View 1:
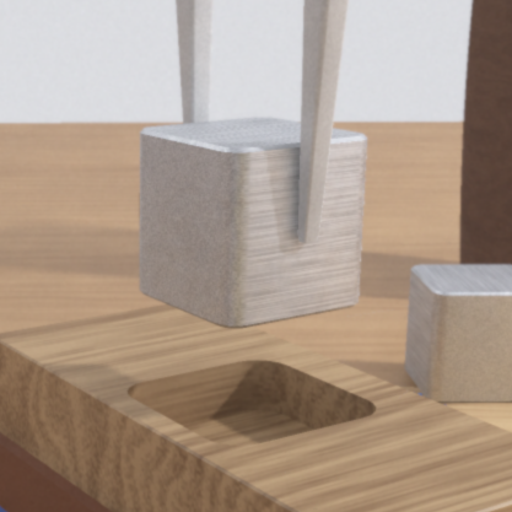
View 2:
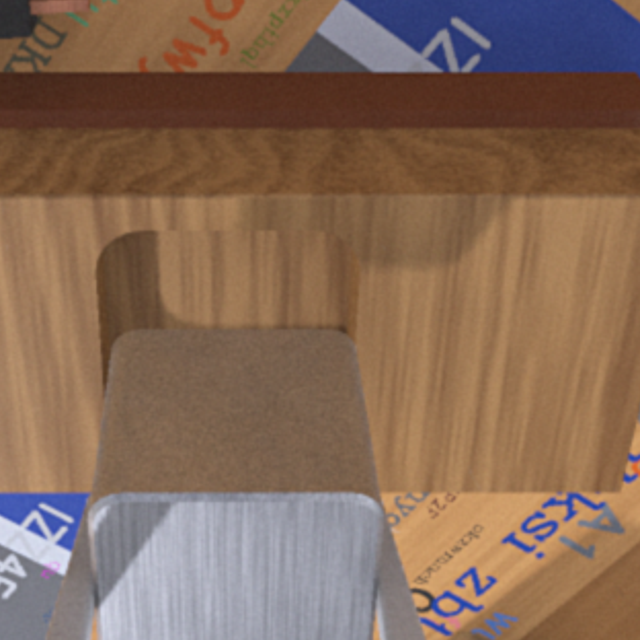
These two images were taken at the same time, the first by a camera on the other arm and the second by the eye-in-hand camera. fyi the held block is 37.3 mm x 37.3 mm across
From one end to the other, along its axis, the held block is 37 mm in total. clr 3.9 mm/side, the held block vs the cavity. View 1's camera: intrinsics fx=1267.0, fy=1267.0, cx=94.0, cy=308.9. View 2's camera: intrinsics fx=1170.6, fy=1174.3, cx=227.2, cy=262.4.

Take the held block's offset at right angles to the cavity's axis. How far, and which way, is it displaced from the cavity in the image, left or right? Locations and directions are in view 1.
1.2 mm left
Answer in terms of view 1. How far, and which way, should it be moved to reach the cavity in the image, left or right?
1.2 mm right
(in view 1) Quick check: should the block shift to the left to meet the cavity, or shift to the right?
It should shift to the right.
